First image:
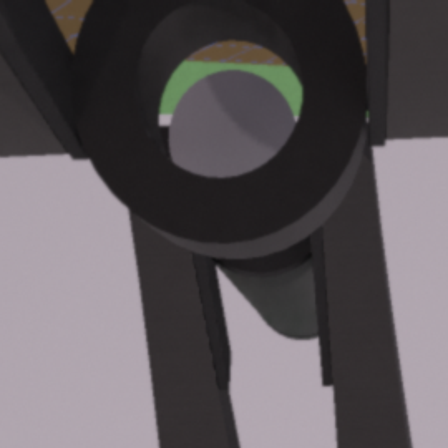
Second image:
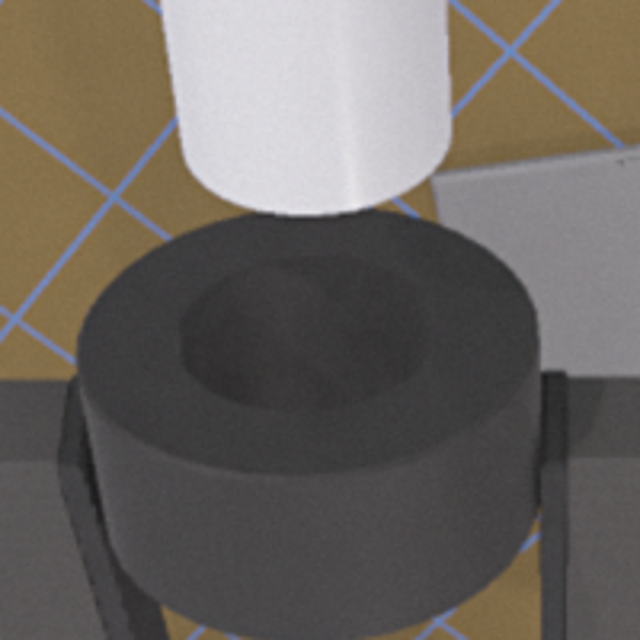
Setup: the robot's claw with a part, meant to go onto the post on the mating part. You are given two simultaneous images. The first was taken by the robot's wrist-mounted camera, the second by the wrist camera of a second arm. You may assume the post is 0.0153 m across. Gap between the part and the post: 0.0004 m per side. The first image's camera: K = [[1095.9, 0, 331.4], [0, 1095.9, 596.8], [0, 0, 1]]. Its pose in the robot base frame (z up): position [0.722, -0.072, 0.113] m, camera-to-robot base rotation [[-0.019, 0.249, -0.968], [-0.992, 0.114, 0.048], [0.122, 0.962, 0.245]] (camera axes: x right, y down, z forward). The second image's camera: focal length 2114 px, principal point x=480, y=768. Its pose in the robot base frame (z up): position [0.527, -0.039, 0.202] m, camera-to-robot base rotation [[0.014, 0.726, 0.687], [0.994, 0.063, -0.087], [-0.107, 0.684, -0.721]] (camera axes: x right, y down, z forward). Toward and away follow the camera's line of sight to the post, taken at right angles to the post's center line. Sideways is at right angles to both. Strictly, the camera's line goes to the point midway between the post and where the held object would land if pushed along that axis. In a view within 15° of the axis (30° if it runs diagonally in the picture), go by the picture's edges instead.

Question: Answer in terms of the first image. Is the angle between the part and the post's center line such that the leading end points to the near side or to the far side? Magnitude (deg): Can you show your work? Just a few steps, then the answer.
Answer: If it were straight, the part would be seen about 16° from end-on
It's seen about 14° from end-on
Its rear end leans 16 - 14 = 2° to the near side, so its leading end points to the far side
Final answer: 2° to the far side

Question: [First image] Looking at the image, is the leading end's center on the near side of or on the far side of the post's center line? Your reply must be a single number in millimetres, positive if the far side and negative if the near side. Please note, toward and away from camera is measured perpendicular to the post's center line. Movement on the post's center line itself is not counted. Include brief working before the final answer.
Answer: The first image: leading end at x=234, y=121, post at x=233, y=138
The second image: leading end at x=307, y=330, post at x=317, y=135
Let g be the gap along the axis, d the offset away from the first image's camera, and s the offset to the right in the first image
s ≈ 0.8 mm
In the first image it looks 1.4 mm out along the axis: 0.27 g + 0.96 d - 0.01 s = 1.4
In the second image it looks 11.3 mm out along the axis: 0.84 g - 0.47 d - 0.26 s = 11.3
Solving: g = 12.5 mm, d = -2.1 mm
Final answer: -2.1

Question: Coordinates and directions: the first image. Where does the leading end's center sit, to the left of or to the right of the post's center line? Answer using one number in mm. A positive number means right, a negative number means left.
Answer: 0.8
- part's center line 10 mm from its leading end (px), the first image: x=222, y=96
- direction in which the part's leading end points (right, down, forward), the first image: [0.03, -0.18, 0.98]
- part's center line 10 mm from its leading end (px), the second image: x=320, y=459
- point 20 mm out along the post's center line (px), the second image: x=343, y=408
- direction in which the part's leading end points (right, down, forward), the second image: [-0.02, -0.68, -0.73]
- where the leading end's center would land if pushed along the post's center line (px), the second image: x=288, y=151
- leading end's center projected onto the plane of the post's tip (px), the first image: x=246, y=151
